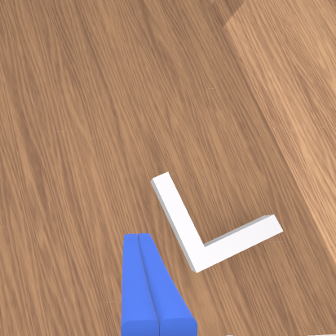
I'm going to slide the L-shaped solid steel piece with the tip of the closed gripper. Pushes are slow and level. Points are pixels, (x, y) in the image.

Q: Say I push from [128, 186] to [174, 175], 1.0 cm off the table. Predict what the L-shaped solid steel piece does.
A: It slides, and turns clockwise by about 20° (seen from above).

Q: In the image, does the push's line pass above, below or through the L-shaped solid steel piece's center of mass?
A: Above it

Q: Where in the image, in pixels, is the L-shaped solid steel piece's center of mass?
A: [206, 228]

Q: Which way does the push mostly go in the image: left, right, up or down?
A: right
